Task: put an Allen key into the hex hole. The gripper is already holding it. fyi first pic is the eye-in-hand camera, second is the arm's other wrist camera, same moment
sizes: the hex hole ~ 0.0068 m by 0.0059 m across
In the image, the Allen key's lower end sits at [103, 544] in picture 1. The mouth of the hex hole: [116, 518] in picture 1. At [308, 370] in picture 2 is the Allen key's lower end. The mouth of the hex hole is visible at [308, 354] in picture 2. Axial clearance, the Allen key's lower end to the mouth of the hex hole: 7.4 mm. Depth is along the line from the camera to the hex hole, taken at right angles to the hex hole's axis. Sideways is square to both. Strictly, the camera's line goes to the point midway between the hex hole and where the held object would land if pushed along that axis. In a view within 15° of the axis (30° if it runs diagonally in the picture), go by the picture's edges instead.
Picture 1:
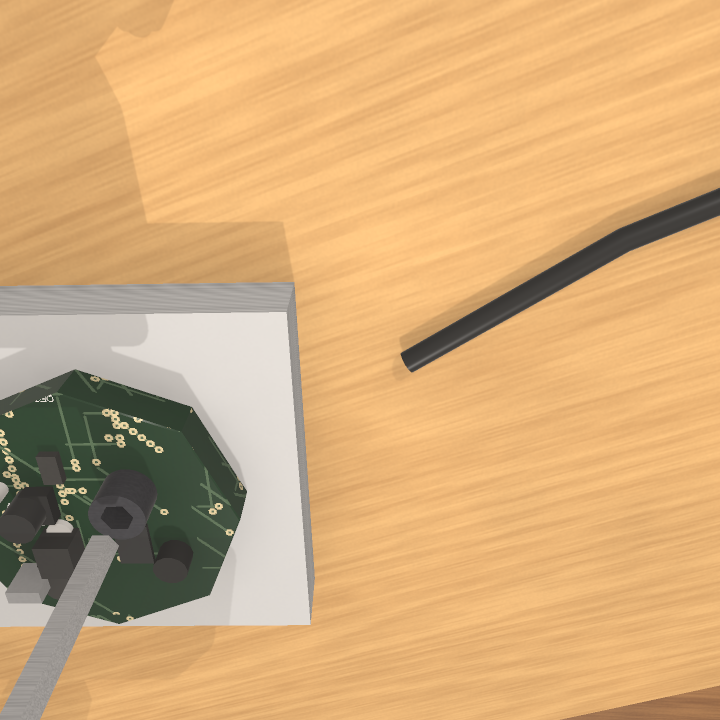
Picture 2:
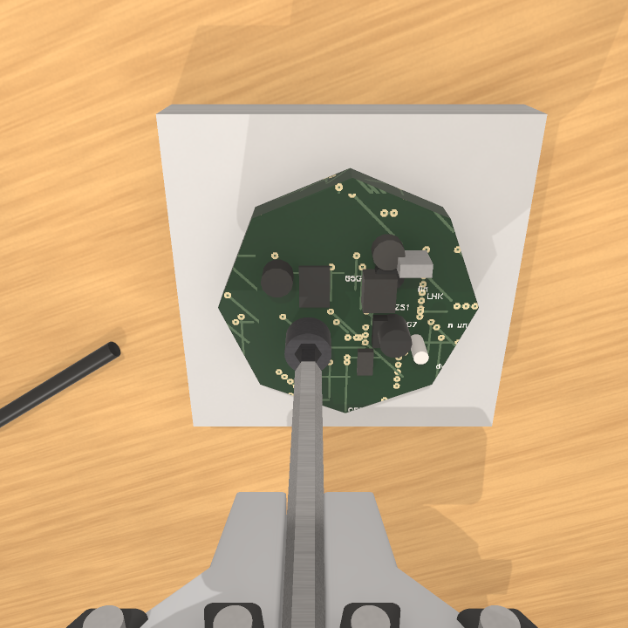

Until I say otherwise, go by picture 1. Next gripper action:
It's lined up and straight, so guide it straight in.
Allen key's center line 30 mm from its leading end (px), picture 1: [35, 684]
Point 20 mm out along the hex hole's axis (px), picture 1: [79, 595]
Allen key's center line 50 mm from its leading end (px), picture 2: [305, 543]
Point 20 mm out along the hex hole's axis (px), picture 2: [307, 402]
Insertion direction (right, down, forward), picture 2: [0.00, -0.46, 0.89]
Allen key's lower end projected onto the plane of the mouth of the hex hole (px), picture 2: [308, 353]
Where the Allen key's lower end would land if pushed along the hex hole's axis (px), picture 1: [116, 518]
